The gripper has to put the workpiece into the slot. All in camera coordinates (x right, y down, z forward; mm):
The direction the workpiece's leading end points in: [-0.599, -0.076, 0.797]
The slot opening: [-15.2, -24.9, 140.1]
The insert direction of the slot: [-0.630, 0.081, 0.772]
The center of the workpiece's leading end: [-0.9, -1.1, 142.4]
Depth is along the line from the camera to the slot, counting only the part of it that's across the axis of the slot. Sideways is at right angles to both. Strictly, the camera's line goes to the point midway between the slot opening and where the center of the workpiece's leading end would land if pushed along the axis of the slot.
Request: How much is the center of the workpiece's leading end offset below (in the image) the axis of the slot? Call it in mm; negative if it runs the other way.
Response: 26.7

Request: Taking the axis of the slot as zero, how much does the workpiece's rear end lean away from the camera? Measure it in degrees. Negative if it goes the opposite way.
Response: -4.6

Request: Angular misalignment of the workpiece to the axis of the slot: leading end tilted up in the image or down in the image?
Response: up

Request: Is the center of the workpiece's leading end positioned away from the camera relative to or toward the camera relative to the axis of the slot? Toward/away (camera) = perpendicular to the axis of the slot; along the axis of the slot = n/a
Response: away
